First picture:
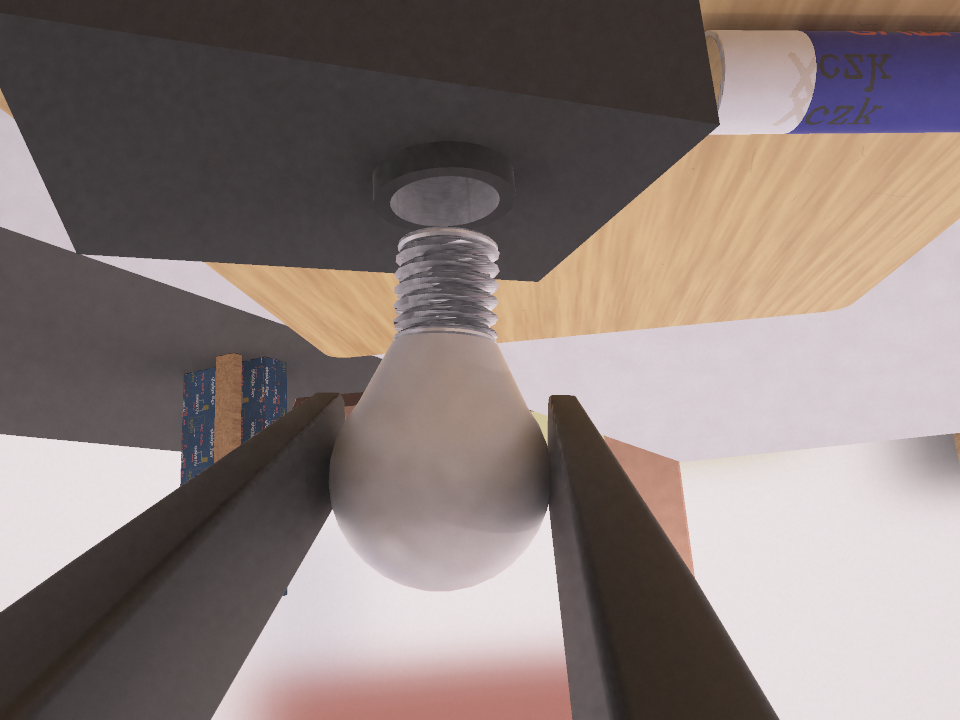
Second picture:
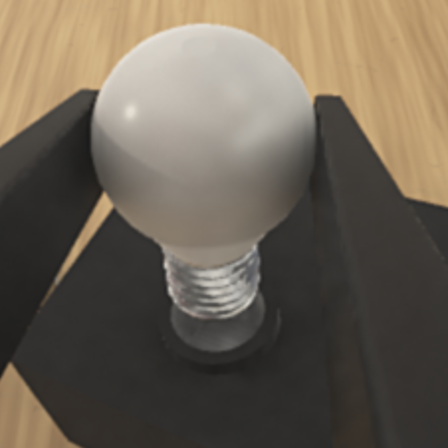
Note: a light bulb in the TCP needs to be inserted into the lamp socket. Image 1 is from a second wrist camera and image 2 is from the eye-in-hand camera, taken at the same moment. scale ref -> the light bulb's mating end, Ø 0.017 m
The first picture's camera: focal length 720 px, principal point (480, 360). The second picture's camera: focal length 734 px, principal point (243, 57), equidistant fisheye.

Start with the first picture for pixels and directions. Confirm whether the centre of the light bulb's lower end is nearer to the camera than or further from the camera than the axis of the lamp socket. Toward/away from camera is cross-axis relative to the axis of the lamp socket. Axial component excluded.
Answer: further
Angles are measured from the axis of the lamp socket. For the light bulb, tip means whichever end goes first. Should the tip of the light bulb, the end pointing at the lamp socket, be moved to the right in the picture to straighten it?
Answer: No
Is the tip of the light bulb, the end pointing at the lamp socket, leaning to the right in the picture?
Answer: Yes
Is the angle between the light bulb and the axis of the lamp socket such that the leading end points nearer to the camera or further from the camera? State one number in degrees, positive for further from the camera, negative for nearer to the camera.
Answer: -2
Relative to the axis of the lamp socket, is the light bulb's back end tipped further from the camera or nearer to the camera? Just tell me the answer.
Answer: further
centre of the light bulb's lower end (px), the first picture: (448, 245)
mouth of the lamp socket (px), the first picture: (445, 203)
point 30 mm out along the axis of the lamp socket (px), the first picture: (456, 381)
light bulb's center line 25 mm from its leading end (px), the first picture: (443, 396)
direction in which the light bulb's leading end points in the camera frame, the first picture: [0.02, -0.98, 0.21]
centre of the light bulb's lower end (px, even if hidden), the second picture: (213, 284)
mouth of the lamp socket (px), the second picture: (217, 310)
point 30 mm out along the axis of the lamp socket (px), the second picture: (194, 210)
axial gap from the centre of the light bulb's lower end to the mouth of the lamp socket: 7 mm
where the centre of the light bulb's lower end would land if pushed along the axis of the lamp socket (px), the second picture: (218, 304)
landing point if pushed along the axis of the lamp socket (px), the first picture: (445, 206)
